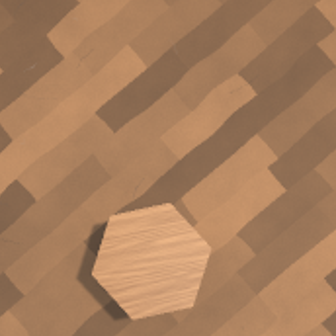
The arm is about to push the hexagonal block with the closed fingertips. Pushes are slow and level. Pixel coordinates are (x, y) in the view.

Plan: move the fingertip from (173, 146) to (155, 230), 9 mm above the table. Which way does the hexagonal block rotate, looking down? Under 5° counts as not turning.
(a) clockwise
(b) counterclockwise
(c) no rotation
c
